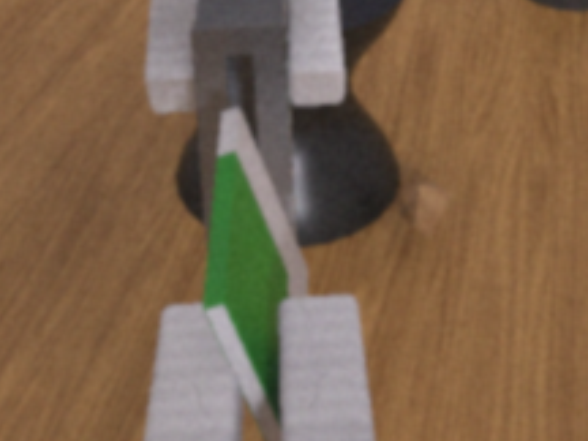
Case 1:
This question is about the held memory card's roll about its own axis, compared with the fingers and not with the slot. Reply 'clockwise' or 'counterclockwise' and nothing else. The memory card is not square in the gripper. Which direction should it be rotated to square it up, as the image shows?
clockwise

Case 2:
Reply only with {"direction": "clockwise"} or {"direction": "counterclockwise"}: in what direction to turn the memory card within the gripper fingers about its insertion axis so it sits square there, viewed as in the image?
{"direction": "clockwise"}

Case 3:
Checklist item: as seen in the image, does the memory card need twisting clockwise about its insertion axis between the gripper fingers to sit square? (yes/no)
Yes

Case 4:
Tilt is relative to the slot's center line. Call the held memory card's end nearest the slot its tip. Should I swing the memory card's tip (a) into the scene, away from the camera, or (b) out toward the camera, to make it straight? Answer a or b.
a

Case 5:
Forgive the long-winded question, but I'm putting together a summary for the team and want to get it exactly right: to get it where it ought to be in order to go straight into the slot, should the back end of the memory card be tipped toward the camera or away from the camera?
Toward

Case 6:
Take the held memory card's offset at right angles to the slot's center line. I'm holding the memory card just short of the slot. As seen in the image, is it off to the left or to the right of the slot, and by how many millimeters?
To the right, 2.7 mm

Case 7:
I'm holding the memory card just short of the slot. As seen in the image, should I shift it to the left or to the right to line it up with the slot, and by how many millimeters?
To the left, 2.7 mm

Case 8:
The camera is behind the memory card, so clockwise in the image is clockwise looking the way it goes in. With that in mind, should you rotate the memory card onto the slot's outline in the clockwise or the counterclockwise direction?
Rotate it in the clockwise direction.
